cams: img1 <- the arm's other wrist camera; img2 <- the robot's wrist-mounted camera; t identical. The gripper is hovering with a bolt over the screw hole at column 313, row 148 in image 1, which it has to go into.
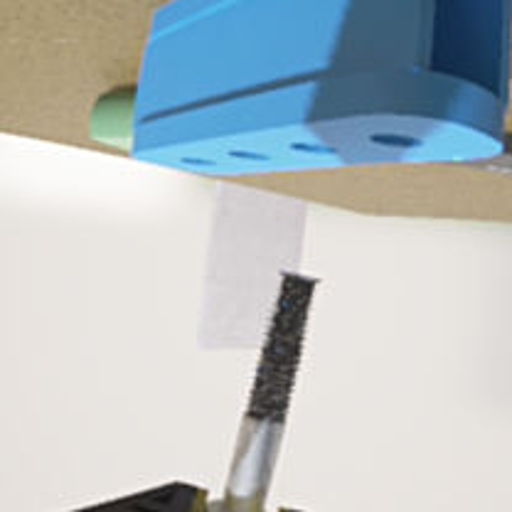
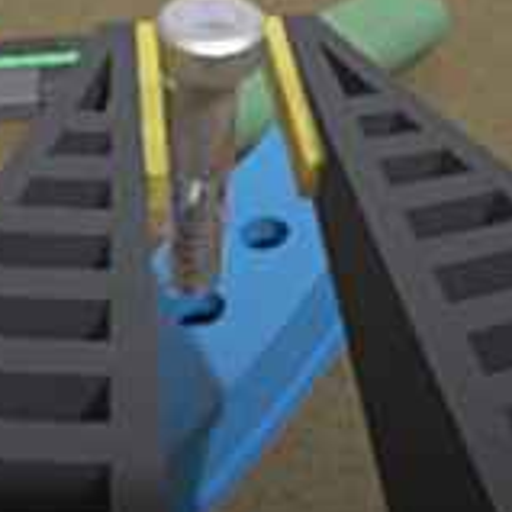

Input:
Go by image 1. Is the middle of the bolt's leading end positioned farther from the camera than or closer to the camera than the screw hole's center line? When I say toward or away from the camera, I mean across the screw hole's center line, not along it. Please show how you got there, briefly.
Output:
Image 1: leading end at (300, 274), screw hole at (313, 148)
Image 2: leading end at (192, 277), screw hole at (198, 307)
Let g be the gap along the axis, d the offset away from image 1's camera, and s the offset to the right in image 1
s ≈ 0.4 mm
In image 1 it looks 21.0 mm out along the axis: 0.98 g + 0.19 d = 21.0
In image 2 it looks 4.8 mm out along the axis: 0.61 g + 0.79 d - 0.01 s = 4.8
Solving: g = 23.8 mm, d = -12.3 mm
=> Closer

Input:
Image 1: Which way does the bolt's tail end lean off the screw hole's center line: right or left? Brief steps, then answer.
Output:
Leading end at (300, 274)
30 mm back along its center line: (258, 444)
If it were straight, that would be at (279, 447)
The difference has a component of 21.4 px left
At about 5.83 px/mm, that's 21.4 / 5.83 = 3.7 mm
Its tail end leans asin(3.7 / 30) = 7° that way, so its leading end points right
=> Left

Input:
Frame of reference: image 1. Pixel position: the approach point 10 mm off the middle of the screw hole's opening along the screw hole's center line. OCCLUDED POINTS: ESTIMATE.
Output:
(307, 200)

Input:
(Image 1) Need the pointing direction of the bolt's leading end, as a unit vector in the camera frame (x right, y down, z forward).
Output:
[0.24, -0.97, 0.00]

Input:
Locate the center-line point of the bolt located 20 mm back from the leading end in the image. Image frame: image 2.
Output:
(199, 187)

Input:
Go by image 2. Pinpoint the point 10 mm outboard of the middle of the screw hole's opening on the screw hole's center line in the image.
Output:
(193, 273)

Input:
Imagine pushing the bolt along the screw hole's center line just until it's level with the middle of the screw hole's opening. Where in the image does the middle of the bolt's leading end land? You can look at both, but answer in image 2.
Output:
(203, 361)

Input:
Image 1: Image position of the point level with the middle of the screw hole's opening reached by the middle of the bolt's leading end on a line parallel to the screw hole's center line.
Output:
(317, 135)
